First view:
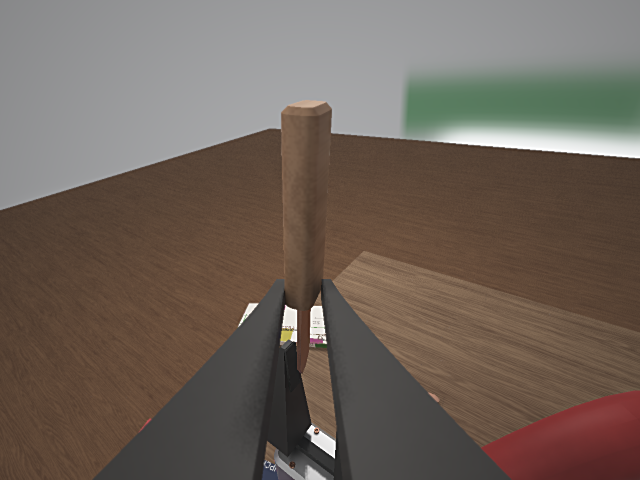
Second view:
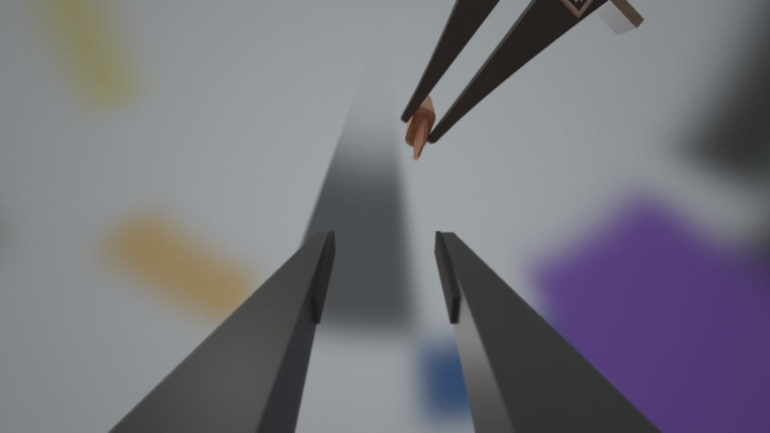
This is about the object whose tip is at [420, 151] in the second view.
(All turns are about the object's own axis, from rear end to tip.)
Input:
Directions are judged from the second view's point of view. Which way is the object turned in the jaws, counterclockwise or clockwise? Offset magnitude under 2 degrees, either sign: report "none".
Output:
counterclockwise
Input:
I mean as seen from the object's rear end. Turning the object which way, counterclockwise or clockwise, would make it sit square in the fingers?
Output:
counterclockwise
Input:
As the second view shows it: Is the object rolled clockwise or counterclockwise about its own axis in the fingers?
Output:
counterclockwise
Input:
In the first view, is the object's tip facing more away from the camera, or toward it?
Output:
away
